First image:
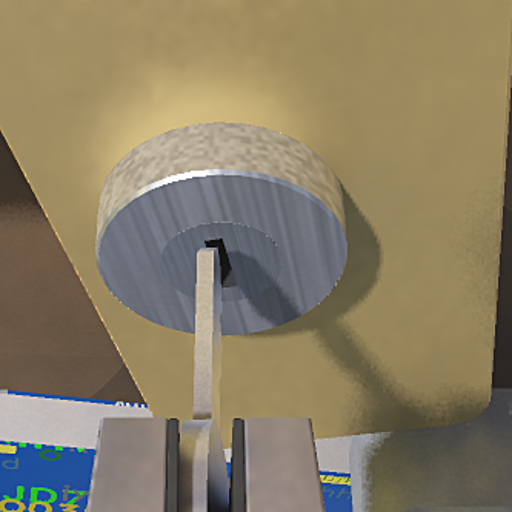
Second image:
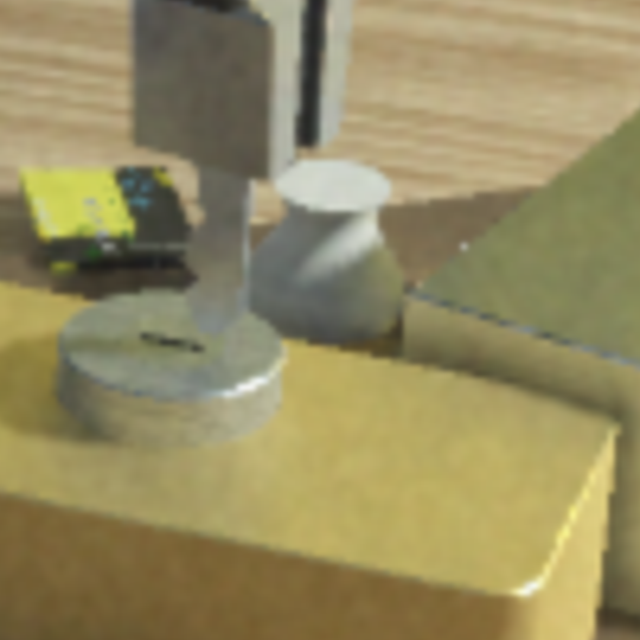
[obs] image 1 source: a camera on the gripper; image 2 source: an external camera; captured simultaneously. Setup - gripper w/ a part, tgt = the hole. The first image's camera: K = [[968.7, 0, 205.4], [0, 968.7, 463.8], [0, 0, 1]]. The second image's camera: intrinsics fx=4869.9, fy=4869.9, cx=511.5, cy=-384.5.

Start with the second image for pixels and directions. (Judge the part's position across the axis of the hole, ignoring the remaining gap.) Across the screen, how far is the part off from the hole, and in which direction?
5 mm to the right

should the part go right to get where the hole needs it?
no

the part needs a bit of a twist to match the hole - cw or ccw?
ccw

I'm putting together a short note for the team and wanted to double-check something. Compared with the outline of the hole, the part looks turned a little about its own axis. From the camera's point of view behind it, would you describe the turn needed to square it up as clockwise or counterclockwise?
Counterclockwise

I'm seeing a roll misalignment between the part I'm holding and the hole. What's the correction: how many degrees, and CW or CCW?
5° CCW

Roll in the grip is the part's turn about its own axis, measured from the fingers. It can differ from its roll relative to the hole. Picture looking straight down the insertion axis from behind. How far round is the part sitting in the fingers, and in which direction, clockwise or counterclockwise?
7° counterclockwise

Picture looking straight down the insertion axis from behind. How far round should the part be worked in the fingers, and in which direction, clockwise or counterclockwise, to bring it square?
7° clockwise

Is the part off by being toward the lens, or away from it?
Toward the lens, 1 mm.

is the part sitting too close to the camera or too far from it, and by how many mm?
too close to the camera, 1 mm
